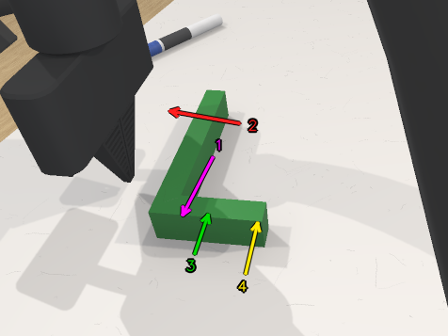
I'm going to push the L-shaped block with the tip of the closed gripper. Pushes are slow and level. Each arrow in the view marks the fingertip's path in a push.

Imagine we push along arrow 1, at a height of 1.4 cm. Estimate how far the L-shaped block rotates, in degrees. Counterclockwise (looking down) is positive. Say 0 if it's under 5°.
0
